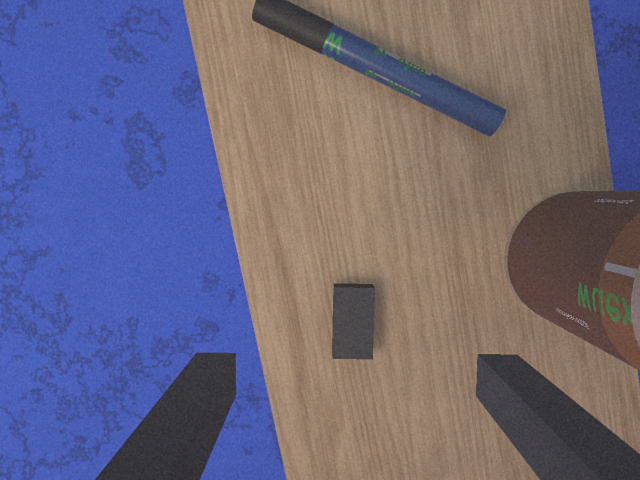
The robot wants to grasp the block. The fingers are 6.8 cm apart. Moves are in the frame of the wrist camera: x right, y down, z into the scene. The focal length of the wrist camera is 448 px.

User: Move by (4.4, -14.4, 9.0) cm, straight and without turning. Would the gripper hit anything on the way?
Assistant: No.

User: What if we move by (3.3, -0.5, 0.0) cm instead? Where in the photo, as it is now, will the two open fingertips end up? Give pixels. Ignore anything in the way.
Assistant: (350, 355) and (588, 356)

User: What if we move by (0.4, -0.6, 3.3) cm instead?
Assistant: (266, 328) and (455, 329)

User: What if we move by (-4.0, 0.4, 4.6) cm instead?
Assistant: (157, 346) and (332, 347)

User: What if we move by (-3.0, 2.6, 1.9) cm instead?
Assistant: (156, 433) and (364, 434)
